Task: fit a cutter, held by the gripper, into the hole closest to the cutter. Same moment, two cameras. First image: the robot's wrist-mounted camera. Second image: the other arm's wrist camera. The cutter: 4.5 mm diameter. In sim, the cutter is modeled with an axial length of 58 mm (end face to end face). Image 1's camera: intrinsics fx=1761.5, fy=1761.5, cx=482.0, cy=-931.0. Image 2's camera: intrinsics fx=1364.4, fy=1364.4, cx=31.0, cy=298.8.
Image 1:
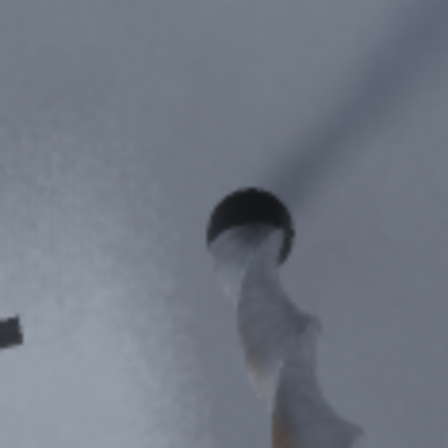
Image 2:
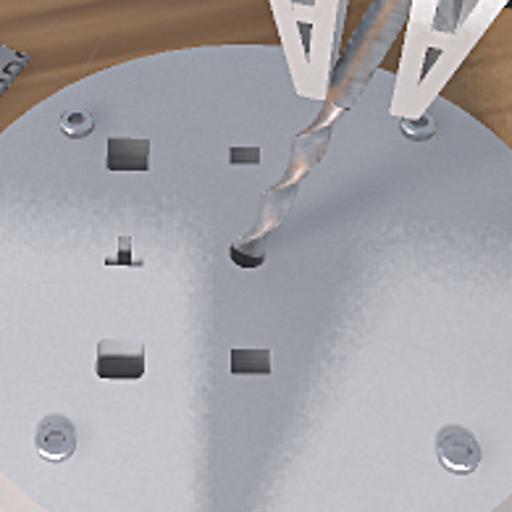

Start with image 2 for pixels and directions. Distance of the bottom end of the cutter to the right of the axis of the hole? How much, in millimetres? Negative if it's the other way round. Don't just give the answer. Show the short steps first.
Leading end at (247, 249), hole at (248, 252)
Gap along the axis ≈ 0.8 mm
Pushed straight in, it lands at (247, 252)
Its miss has a component of 1.0 px left
Scale that way ≈ 7.12 px/mm
Offset = 1.0 / 7.12 = 0.1 mm
So: -0.1
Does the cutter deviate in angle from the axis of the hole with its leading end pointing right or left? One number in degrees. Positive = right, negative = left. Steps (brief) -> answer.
Leading end at (247, 249)
30 mm back along its center line: (332, 105)
If it were straight, that would be at (263, 103)
The difference has a component of 69.7 px right
At about 8.2 px/mm, that's 69.7 / 8.2 = 8.5 mm
Its tail end leans asin(8.5 / 30) = 16° that way, so its leading end points left
So: -16
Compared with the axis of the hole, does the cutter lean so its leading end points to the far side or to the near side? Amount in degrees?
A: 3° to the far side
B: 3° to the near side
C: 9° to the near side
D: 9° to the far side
B
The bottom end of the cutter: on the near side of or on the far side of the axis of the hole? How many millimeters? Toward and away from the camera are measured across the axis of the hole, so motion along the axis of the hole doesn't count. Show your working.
Image 2: leading end at (247, 249), hole at (248, 252)
Image 1: leading end at (246, 242), hole at (250, 234)
Let g be the gap along the axis, d the offset away from image 2's camera, and s the offset to the right in image 2
s ≈ -0.1 mm
In image 2 it looks 0.4 mm out along the axis: 0.61 g + 0.8 d = 0.4
In image 1 it looks 0.4 mm out along the axis: 0.48 g - 0.82 d - 0.3 s = 0.4
Solving: g = 0.7 mm, d = 0.0 mm
So: 0.0 mm
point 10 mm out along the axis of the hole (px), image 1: (229, 335)
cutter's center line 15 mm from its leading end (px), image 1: (291, 366)
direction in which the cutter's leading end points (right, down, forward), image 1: [-0.28, 0.18, 0.94]
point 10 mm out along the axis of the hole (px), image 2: (252, 208)
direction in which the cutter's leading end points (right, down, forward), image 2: [-0.23, 0.57, 0.79]
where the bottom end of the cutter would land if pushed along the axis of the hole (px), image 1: (248, 235)
